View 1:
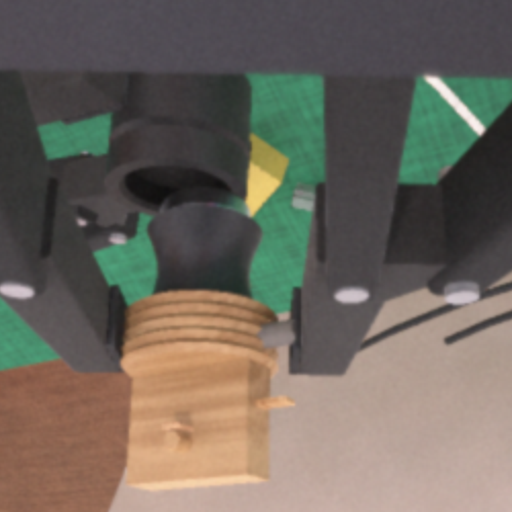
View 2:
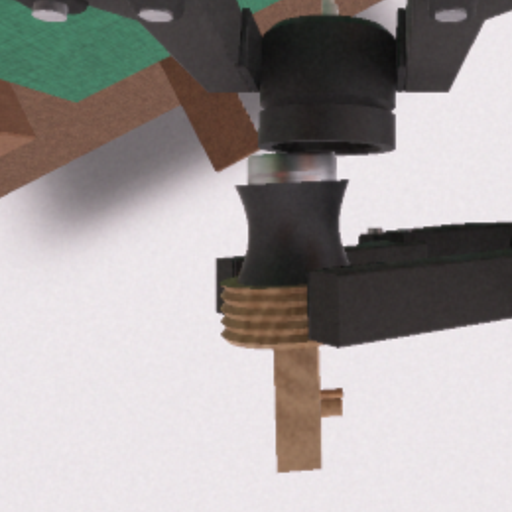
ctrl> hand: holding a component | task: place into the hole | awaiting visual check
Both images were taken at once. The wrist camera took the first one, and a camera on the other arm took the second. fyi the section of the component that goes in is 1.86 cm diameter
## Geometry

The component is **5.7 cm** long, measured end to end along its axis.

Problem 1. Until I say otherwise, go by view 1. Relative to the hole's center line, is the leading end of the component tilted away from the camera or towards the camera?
away

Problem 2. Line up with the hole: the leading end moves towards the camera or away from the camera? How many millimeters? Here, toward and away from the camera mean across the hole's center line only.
towards, 5 mm

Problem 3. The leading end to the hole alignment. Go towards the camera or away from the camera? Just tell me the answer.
towards

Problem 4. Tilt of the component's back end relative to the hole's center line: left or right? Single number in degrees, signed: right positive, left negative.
1
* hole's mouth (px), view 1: (176, 192)
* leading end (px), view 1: (206, 208)
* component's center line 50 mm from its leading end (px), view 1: (197, 444)
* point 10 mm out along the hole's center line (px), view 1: (173, 238)
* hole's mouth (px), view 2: (327, 148)
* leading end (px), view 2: (291, 154)
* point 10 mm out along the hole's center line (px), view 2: (326, 197)
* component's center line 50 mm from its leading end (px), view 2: (300, 406)
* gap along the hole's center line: 1 mm
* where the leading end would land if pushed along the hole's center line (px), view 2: (291, 149)
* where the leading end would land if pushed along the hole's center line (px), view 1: (206, 204)
